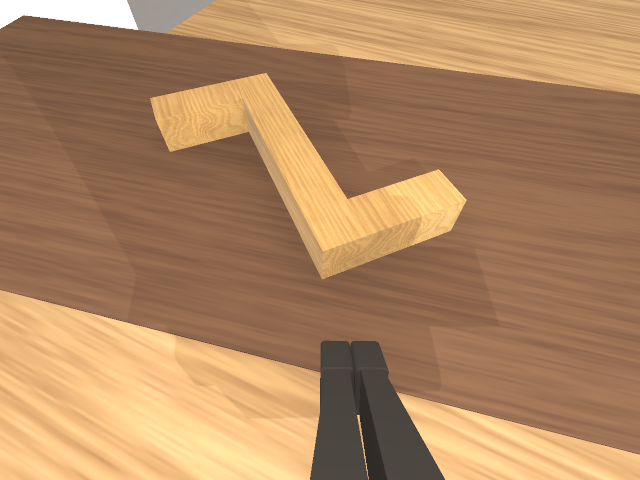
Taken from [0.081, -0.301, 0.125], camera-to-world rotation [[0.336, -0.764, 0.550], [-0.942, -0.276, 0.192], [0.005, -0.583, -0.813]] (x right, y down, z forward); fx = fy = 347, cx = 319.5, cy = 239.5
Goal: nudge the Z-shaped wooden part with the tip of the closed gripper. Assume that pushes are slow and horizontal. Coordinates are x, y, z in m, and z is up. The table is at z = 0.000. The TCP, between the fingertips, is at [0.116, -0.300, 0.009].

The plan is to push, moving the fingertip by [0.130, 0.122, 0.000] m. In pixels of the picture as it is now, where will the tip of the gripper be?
[217, 85]

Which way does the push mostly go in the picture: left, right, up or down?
up

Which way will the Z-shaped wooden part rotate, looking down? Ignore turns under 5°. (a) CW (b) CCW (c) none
a

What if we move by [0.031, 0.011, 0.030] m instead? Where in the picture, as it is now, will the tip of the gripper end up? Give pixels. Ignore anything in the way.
[350, 223]
